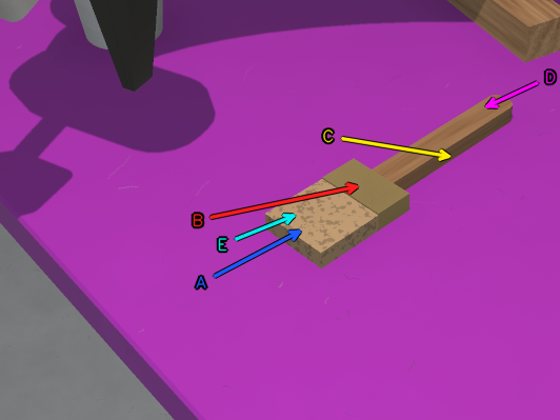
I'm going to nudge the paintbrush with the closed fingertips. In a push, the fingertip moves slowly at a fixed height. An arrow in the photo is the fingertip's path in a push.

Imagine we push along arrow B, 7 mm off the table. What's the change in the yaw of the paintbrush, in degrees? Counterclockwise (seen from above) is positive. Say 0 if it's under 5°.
12
